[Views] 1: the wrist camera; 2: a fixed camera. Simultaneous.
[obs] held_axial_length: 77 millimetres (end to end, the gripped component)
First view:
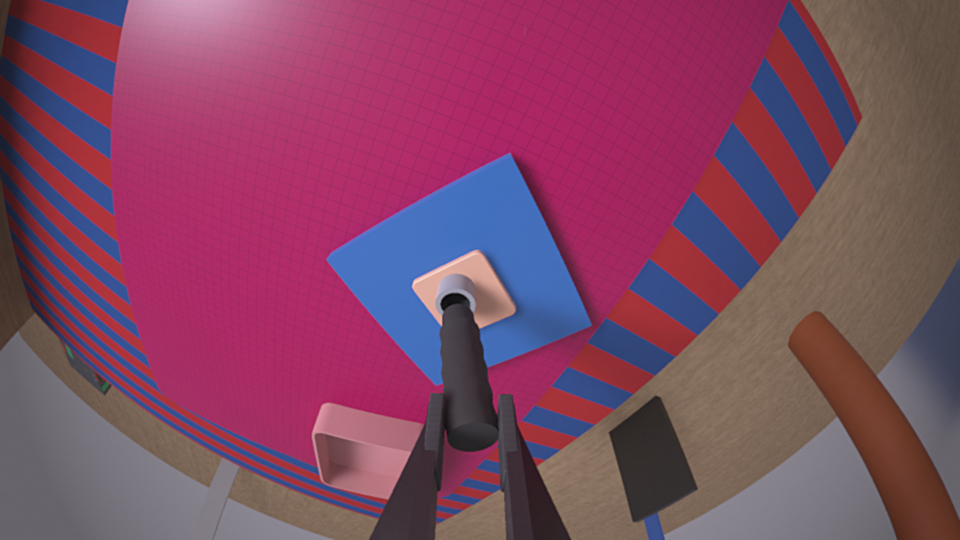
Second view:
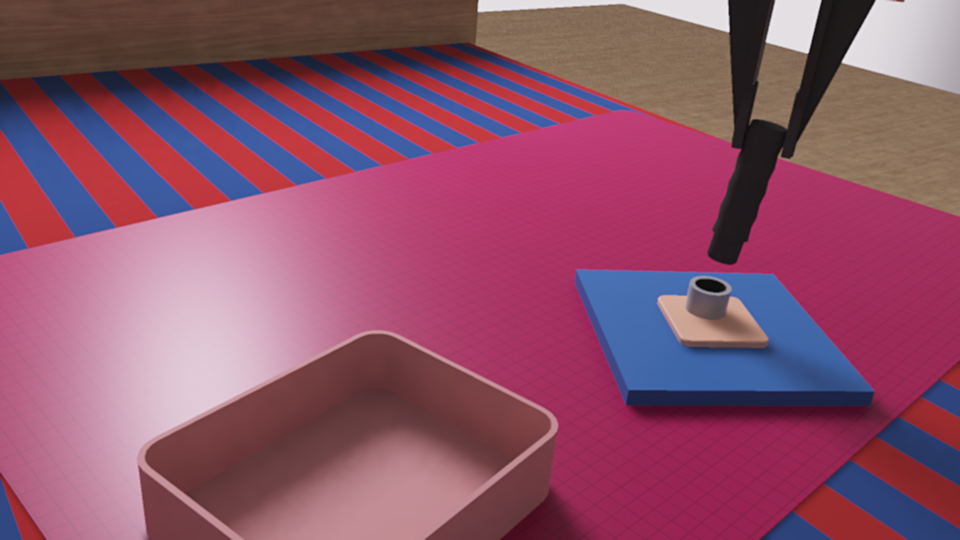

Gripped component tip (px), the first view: (457, 316)
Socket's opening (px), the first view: (455, 305)
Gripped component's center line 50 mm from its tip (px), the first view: (466, 386)
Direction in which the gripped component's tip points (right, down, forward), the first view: [-0.13, -0.47, 0.87]
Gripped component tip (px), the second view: (721, 258)
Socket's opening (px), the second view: (710, 285)
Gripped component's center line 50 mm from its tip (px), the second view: (752, 173)
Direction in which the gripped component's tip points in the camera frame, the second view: [-0.20, 0.88, 0.43]
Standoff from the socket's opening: 15.8 mm
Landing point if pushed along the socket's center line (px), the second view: (715, 283)
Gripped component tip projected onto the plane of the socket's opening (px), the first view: (459, 299)
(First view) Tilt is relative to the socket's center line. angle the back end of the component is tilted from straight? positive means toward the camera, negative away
+4°
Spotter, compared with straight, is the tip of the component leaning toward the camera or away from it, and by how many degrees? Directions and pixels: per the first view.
Away from the camera, 4°
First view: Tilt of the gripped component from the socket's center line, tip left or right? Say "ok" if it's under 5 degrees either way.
Left
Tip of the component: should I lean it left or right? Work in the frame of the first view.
Right.
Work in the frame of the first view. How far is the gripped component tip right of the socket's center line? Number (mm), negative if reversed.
1.8
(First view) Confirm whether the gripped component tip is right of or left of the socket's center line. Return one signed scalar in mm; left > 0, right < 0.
-1.8
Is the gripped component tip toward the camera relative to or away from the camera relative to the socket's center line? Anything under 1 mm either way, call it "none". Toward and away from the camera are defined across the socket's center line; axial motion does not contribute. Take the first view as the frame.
Toward
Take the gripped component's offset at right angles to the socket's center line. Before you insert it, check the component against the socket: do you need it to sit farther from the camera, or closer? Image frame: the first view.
Farther
